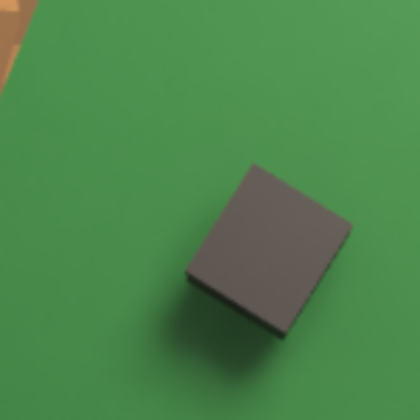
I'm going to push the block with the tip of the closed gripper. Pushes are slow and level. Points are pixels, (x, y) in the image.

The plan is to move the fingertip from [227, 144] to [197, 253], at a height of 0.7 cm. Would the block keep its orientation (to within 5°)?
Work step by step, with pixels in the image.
In the image, it goes mostly down.
The center of mass is at [268, 253].
The push's line passes left of the center of mass.
Pushing down, left of the center of mass, turns it counterclockwise.
Answer: No
